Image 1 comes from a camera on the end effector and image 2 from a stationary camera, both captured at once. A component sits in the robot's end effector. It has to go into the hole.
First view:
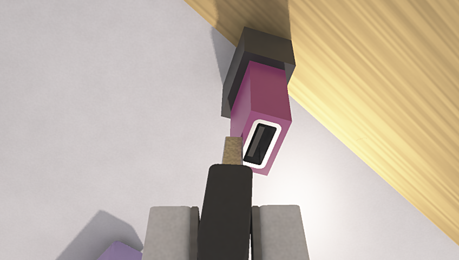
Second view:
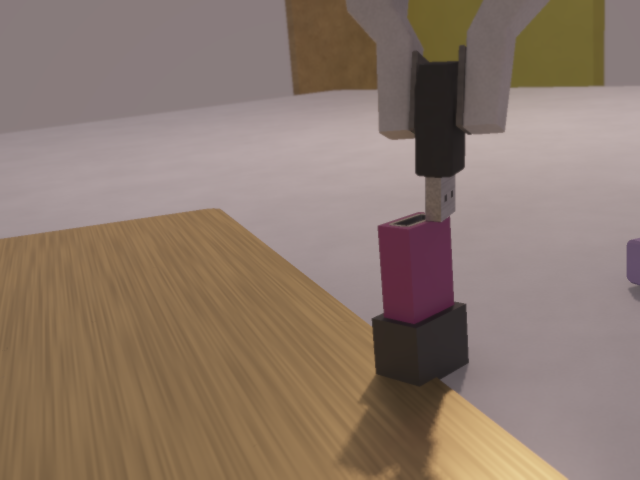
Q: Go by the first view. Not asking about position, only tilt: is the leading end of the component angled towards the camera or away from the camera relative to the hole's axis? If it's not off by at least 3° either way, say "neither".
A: neither
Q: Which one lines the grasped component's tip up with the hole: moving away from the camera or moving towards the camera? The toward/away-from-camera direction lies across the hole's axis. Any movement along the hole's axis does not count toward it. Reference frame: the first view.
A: towards
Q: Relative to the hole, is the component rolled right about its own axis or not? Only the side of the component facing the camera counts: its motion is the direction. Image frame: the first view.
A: no
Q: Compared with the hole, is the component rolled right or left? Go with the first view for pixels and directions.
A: left
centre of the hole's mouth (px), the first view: (259, 144)
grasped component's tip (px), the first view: (234, 155)
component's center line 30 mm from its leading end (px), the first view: (224, 244)
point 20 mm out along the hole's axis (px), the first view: (261, 199)
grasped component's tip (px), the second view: (440, 216)
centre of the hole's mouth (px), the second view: (414, 220)
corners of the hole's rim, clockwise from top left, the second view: (391, 224), (420, 214), (435, 216), (407, 226)
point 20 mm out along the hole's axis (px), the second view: (409, 145)
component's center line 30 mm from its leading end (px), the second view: (440, 102)
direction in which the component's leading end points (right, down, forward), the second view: [0.05, 0.96, 0.28]
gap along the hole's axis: 0.3 mm
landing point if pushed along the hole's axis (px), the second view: (440, 217)
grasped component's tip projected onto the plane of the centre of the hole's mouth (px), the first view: (234, 154)
